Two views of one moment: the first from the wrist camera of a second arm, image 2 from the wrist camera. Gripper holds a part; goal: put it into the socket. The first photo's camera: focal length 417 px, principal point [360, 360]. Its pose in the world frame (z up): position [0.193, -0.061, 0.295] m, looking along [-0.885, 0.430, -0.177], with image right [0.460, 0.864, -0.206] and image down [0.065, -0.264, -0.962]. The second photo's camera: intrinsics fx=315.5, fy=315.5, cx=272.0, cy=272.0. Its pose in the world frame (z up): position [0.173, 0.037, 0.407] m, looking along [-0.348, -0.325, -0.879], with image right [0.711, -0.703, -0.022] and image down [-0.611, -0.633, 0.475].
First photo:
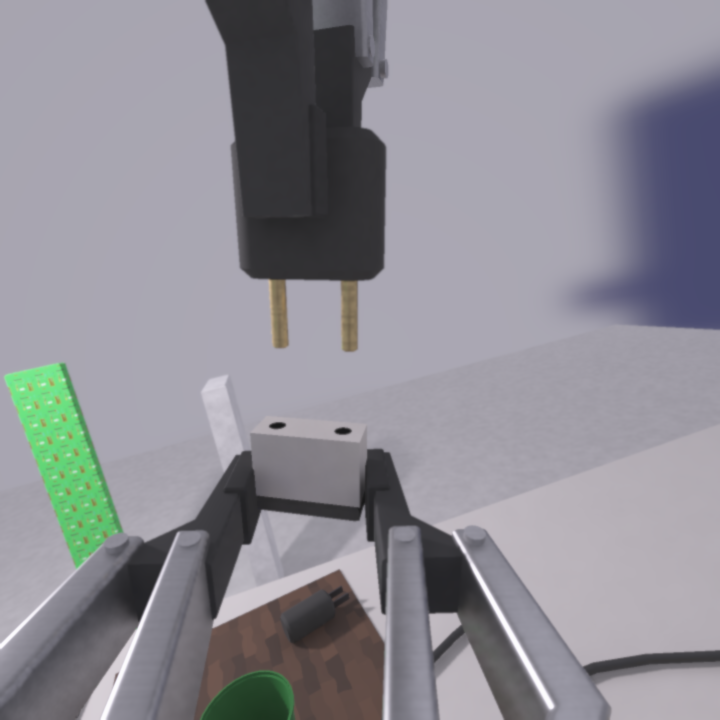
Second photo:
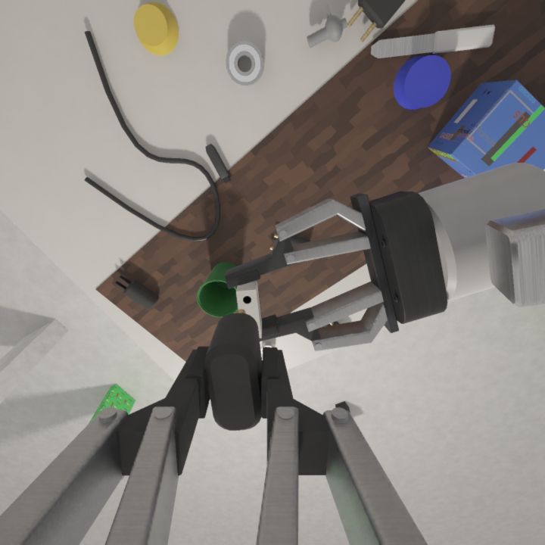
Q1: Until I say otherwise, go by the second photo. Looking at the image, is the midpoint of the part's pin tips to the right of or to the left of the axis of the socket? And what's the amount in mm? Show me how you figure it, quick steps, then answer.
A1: Leading end at [243, 329], socket at [249, 315]
Gap along the axis ≈ 22.7 mm
Pushed straight in, it lands at [246, 312]
Its miss has a component of 2.8 px to the left
Scale that way ≈ 1.73 px/mm
Offset = 2.8 / 1.73 = 1.6 mm
=> 1.6 mm left
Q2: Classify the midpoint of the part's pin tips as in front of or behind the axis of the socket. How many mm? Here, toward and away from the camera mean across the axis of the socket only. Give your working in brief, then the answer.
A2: The second photo: leading end at [243, 329], socket at [249, 315]
The first photo: leading end at [314, 348], socket at [309, 428]
Let g be the gap along the axis, d the offset away from the second photo's camera, and s the offset to the right in the second photo
s ≈ -1.6 mm
In the second photo it looks 7.7 mm out along the axis: 0.39 g + 0.92 d + 0.01 s = 7.7
In the first photo it looks 20.8 mm out along the axis: 0.9 g + 0.23 d - 0.36 s = 20.8
Solving: g = 22.8 mm, d = -1.3 mm
=> 1.3 mm in front
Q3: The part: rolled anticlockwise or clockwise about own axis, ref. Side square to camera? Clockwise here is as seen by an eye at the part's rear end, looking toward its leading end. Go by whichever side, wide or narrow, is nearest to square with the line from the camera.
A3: anticlockwise
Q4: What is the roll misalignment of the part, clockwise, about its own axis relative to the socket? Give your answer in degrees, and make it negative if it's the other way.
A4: 0
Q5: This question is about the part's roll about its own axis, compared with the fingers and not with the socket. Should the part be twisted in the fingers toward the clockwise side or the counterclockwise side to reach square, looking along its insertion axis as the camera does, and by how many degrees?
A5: the clockwise side, 6 degrees
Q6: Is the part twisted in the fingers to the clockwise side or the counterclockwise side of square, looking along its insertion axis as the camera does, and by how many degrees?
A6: the counterclockwise side, 6 degrees
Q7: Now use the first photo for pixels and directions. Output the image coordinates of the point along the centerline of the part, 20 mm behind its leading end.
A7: [312, 272]
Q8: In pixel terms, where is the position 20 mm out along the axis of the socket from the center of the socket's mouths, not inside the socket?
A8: [307, 359]
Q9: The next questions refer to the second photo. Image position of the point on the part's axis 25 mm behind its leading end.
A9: [239, 355]
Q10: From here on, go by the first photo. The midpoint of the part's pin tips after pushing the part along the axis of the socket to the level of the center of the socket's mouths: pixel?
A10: [317, 426]
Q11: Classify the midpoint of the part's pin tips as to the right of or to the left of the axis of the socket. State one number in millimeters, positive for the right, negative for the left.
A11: 2.0
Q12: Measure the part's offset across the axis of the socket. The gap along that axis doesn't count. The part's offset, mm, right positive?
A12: 2.0 mm
